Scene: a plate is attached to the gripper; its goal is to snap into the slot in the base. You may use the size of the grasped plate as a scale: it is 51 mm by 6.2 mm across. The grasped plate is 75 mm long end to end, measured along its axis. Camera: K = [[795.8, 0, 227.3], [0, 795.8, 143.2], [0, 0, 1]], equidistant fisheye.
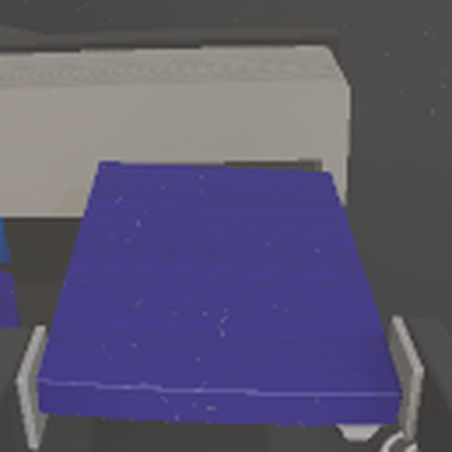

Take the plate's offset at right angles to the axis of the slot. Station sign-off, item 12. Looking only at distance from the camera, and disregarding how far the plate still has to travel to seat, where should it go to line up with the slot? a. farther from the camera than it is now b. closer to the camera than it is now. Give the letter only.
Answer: a

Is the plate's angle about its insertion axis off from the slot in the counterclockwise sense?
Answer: No.

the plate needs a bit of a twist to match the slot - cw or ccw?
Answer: ccw

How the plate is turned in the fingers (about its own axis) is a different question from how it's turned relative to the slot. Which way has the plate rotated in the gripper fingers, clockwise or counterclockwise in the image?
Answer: Clockwise

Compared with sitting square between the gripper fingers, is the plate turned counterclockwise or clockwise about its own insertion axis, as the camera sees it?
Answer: Clockwise

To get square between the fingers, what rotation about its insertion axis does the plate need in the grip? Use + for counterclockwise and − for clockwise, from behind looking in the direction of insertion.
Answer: 4°
